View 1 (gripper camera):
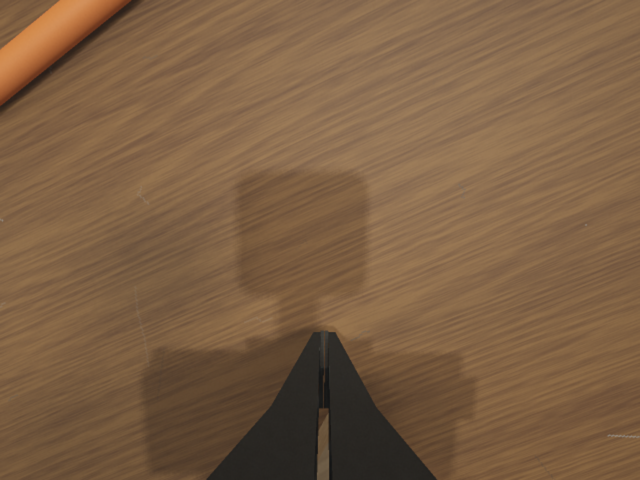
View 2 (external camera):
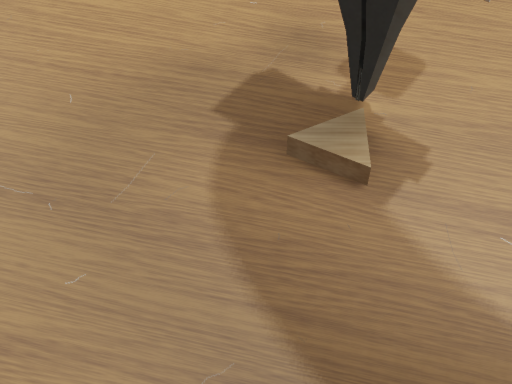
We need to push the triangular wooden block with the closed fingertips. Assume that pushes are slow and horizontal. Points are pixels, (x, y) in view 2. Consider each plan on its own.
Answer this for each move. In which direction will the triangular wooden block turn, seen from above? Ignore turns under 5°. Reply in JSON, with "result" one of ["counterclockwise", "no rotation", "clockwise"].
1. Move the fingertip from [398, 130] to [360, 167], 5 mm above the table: {"result": "clockwise"}
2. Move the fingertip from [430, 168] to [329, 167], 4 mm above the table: {"result": "clockwise"}
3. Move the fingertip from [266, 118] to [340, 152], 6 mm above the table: {"result": "counterclockwise"}
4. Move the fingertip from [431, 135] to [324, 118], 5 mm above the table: {"result": "counterclockwise"}
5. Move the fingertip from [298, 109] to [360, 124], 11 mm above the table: {"result": "clockwise"}
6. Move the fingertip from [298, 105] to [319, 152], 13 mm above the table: {"result": "counterclockwise"}
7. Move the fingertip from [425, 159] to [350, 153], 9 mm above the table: {"result": "clockwise"}
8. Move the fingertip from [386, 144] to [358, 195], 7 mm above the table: {"result": "clockwise"}
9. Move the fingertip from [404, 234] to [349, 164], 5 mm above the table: {"result": "counterclockwise"}
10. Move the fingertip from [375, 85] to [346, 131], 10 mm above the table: {"result": "clockwise"}
